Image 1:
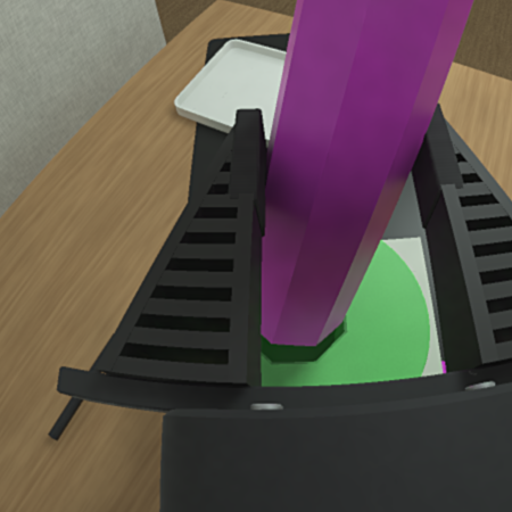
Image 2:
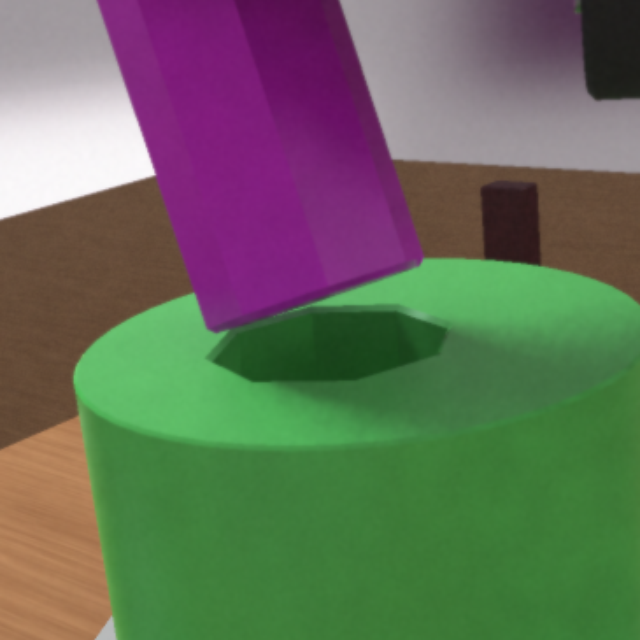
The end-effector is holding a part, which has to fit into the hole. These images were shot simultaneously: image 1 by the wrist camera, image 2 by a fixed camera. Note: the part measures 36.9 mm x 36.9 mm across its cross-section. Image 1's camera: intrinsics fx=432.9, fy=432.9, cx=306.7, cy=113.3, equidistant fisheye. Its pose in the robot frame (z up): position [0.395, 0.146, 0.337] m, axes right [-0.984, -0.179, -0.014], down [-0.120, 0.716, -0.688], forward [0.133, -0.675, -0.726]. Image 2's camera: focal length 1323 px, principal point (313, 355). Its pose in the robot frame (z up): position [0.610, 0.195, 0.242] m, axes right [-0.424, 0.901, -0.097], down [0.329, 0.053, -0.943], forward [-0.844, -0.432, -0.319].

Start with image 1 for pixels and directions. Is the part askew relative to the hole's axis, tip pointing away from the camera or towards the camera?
Towards
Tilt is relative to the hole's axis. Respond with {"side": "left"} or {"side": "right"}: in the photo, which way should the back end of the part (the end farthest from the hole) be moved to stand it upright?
{"side": "left"}
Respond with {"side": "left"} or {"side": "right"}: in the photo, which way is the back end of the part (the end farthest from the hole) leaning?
{"side": "right"}
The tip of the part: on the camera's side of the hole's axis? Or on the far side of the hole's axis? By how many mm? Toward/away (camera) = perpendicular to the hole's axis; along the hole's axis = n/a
1.3 mm to the far side
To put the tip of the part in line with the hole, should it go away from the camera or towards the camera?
Towards
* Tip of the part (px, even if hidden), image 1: (291, 304)
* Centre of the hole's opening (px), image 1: (293, 313)
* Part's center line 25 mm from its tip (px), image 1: (304, 263)
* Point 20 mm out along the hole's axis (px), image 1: (290, 297)
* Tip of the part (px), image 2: (318, 299)
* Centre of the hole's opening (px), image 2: (330, 340)
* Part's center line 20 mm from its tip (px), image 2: (282, 189)
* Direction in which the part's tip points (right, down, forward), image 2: [0.31, 0.95, 0.02]
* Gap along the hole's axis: 7.5 mm
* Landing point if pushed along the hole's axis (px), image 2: (322, 340)
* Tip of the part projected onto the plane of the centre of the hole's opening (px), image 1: (292, 310)
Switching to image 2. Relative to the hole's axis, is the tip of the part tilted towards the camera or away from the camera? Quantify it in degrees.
17.2° towards
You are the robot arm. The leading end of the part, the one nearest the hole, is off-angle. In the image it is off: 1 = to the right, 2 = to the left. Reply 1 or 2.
1
